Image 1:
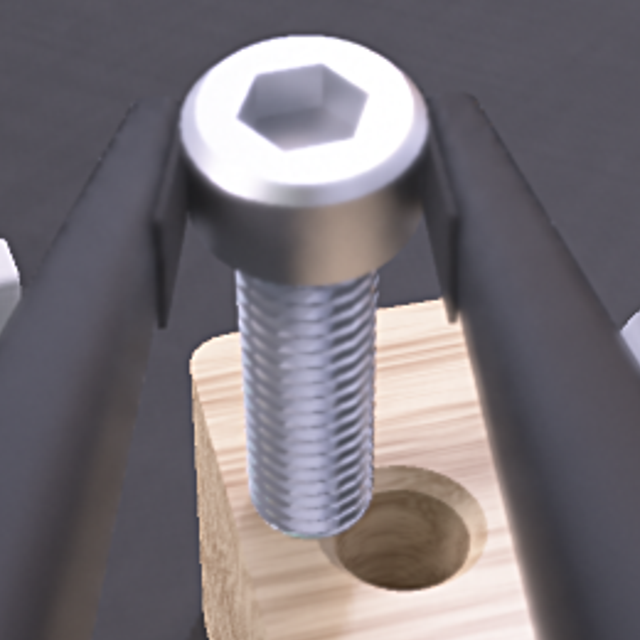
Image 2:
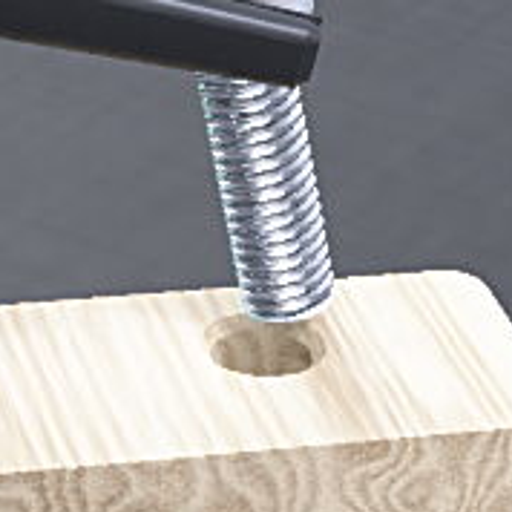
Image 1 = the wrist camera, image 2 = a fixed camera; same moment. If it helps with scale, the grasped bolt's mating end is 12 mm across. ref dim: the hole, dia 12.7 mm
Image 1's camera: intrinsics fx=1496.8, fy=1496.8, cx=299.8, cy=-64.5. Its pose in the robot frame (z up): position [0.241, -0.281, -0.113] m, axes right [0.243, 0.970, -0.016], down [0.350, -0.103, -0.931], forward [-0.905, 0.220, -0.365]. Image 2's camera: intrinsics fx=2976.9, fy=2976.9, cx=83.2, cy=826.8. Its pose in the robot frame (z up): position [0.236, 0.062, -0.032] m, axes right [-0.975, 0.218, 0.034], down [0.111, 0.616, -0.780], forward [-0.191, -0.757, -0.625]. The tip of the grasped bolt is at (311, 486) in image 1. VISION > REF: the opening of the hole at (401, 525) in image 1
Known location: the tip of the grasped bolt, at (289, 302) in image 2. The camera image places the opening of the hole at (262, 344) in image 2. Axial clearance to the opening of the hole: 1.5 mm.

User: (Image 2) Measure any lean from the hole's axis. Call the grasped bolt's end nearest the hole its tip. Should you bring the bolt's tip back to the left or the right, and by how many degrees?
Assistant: The left, 14°
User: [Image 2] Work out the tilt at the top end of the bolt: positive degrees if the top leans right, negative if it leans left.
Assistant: -14°
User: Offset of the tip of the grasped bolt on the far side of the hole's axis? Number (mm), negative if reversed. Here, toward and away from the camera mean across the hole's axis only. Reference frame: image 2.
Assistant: +8.5
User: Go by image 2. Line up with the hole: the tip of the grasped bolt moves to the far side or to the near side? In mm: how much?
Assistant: 8.5 mm to the near side
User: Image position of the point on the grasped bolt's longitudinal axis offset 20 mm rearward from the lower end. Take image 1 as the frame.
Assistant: (308, 346)
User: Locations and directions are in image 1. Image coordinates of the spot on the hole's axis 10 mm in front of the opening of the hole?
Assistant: (402, 437)
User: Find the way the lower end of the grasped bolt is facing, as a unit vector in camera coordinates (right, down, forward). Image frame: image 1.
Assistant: [0.02, 0.81, 0.58]
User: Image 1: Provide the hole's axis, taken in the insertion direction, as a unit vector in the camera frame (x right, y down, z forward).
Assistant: [0.02, 0.93, 0.36]
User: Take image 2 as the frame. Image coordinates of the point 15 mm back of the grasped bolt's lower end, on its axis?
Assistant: (269, 195)
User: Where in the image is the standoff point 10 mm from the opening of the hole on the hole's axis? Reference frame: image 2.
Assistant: (268, 271)
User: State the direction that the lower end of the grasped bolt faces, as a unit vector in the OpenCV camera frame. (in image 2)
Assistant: [0.21, 0.77, 0.61]
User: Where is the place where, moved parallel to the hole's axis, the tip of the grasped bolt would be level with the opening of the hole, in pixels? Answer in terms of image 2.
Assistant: (289, 312)
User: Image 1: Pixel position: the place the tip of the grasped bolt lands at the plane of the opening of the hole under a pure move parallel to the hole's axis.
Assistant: (311, 498)
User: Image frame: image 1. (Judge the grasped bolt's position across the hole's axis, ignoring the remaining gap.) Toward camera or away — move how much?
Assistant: 3.3 mm toward the camera.
